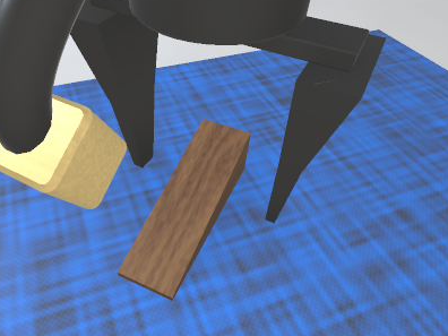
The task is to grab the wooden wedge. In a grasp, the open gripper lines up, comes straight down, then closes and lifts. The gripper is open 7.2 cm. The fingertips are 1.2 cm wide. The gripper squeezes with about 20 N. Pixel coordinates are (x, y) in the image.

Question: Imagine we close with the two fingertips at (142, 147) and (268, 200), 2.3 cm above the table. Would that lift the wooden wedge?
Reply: No
